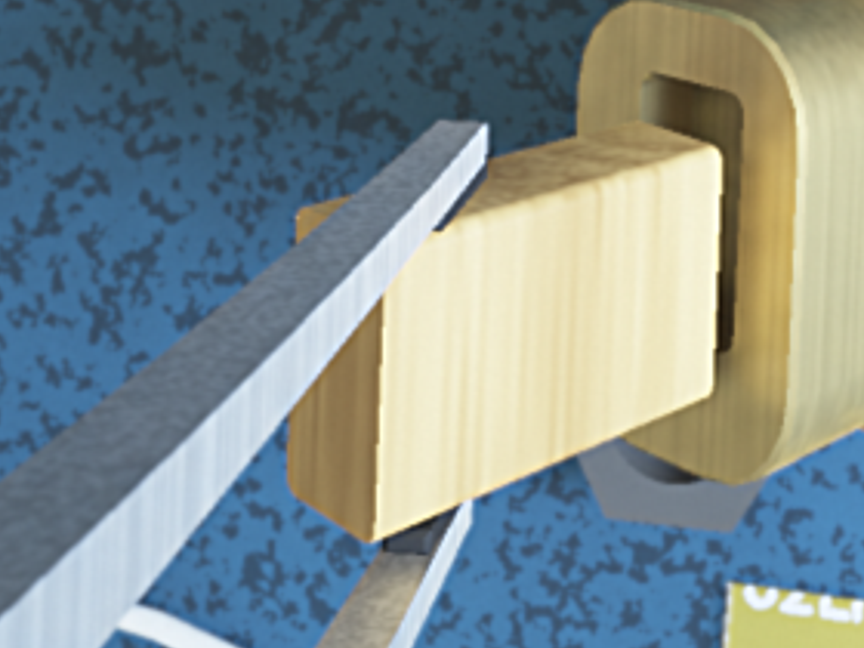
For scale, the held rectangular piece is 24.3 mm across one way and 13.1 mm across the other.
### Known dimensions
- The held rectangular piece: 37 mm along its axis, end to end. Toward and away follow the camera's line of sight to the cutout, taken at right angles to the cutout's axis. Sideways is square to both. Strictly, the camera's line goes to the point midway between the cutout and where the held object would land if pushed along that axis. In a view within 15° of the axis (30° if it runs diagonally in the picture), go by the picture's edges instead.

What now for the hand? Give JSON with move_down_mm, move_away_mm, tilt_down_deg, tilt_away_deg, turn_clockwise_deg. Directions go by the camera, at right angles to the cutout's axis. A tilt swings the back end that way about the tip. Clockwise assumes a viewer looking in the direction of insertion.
{"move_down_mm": -3.7, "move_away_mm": -1.7, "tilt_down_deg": 0, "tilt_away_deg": -3, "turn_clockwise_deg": -1}

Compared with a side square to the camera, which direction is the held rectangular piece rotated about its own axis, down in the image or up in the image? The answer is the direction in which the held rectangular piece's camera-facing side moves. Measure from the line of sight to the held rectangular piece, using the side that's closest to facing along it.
Down
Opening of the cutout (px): (686, 209)
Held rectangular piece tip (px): (669, 255)
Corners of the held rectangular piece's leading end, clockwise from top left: (630, 117), (721, 147), (711, 401), (620, 358)
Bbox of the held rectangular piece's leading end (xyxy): [620, 117, 721, 401]
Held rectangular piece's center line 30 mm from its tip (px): (410, 345)
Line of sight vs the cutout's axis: 46°
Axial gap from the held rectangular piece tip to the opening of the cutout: 2 mm
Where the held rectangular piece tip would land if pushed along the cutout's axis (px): (684, 250)
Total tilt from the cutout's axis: 3°
